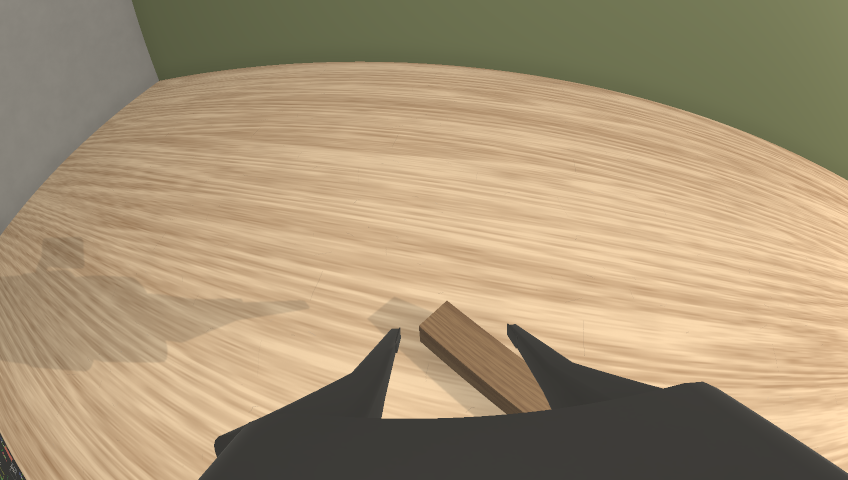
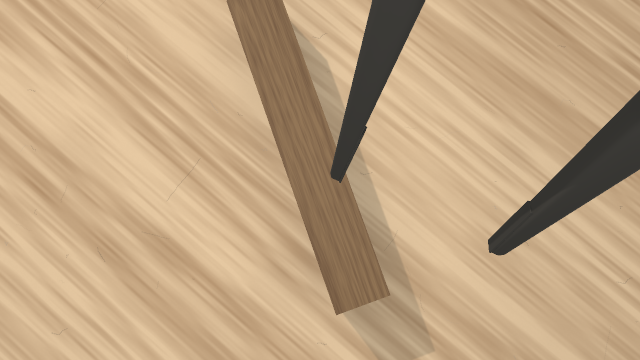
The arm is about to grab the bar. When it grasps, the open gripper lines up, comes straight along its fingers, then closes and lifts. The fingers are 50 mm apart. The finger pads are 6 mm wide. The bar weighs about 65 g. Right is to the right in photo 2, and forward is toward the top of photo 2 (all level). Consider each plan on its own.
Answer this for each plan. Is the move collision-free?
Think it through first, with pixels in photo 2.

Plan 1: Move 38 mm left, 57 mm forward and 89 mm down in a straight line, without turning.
Path of the gripper's tip: (414, 211) to (306, 115)
Height above the table: 82 mm to -8 mm
After 71 mm, a finger hits the bar at (287, 114).
Answer: No

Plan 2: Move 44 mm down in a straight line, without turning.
Path of the gripper's tip: (414, 211) to (387, 212)
Height above the table: 82 mm to 38 mm
Nothing is in the way.
Answer: Yes
